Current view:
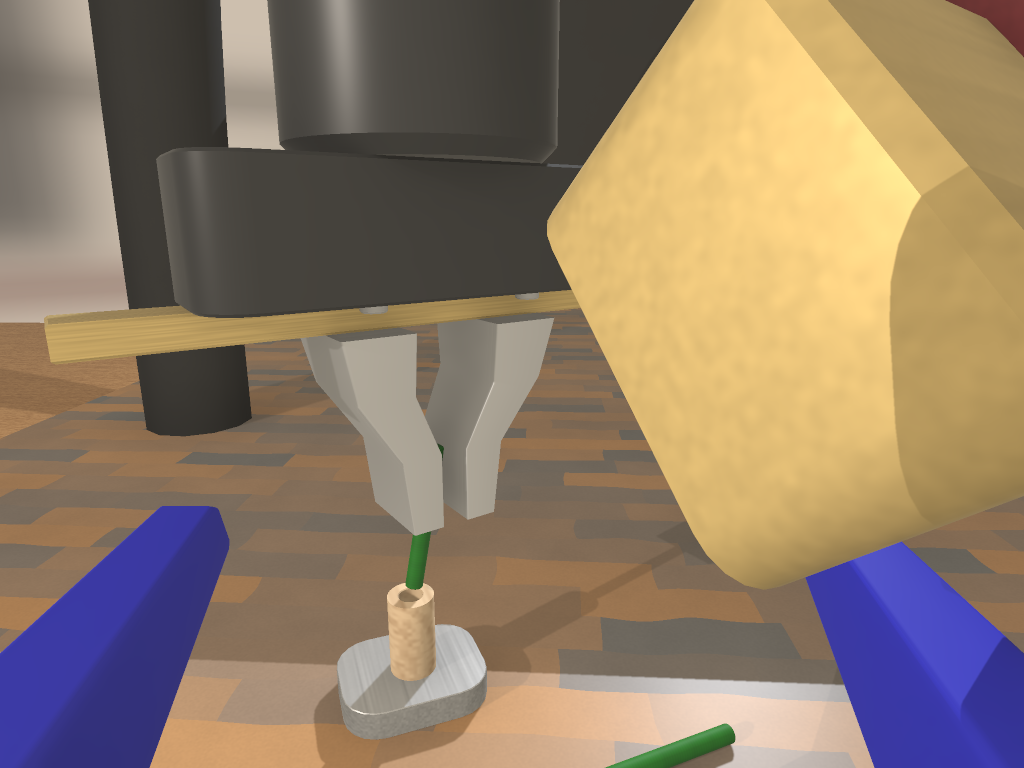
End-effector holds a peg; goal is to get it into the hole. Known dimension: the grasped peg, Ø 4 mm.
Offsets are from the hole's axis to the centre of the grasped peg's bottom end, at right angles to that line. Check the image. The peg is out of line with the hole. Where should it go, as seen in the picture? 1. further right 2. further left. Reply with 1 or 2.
2

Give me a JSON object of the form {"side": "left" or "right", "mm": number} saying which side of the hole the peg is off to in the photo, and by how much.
{"side": "right", "mm": 0.8}

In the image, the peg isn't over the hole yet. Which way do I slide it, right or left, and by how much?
Left, 0.8 mm

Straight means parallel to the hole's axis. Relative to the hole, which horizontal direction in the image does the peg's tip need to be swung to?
Right

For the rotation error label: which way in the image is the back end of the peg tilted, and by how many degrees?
Right, 10°

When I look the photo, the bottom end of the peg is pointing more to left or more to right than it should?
left

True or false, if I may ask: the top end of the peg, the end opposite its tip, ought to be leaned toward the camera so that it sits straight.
True
